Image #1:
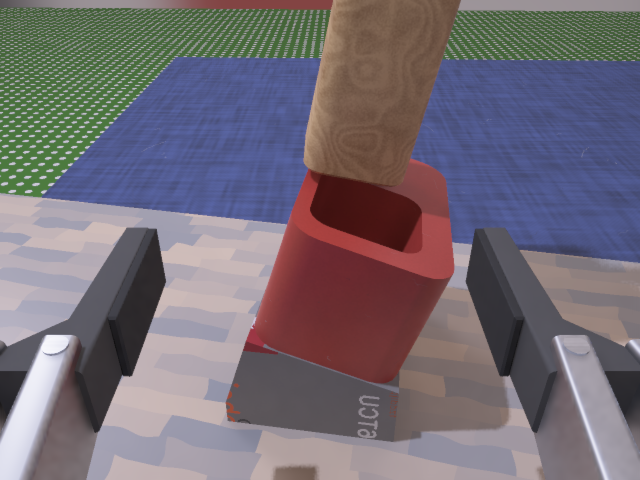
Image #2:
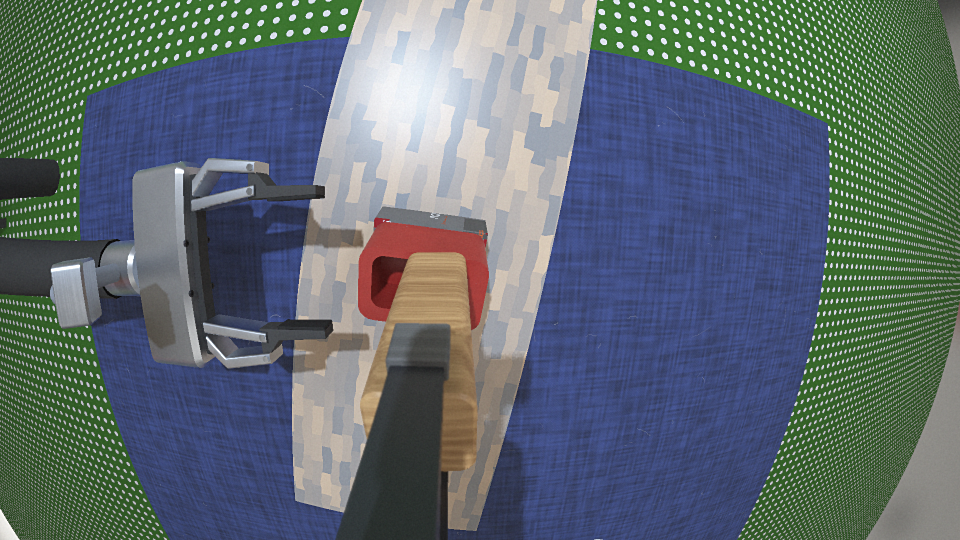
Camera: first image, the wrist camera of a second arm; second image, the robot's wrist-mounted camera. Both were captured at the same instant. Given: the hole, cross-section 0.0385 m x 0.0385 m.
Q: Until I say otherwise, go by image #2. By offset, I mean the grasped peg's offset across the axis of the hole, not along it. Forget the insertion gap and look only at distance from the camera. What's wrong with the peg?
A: Too close to the camera.

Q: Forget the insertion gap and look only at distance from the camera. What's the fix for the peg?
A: Move it away from the camera.

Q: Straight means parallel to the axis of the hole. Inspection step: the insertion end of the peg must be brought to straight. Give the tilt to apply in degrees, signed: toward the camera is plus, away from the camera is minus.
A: 5.7°

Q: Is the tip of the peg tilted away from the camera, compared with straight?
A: Yes

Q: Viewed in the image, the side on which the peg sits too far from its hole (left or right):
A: Right

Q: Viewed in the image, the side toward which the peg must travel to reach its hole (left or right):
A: Left

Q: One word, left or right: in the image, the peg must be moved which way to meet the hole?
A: left

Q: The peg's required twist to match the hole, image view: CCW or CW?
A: CW
